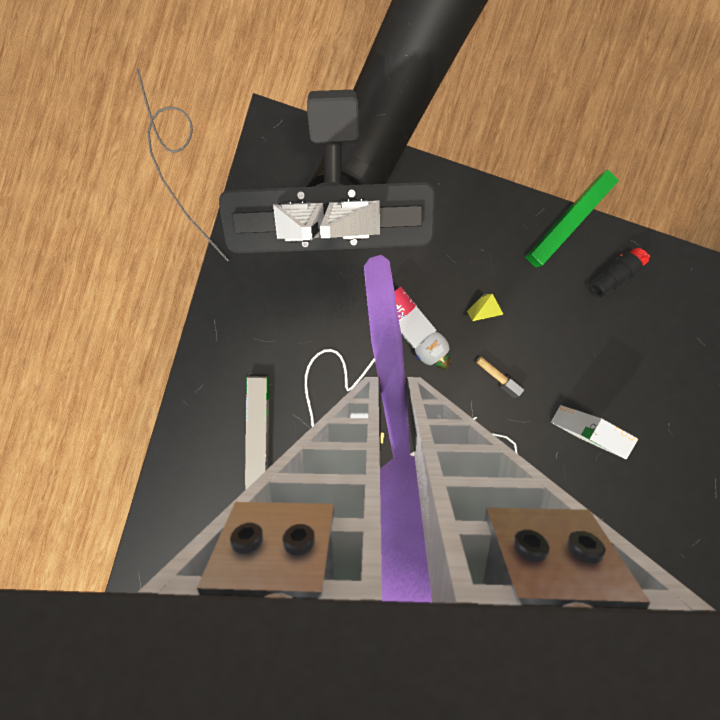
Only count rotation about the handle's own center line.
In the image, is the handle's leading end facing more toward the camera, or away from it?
Away
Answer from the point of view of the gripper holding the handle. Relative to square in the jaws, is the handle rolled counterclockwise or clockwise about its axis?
Counterclockwise
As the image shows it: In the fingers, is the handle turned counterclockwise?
Yes
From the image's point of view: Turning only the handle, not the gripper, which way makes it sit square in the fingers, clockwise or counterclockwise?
Clockwise
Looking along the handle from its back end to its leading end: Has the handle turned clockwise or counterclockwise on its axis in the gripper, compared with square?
Counterclockwise
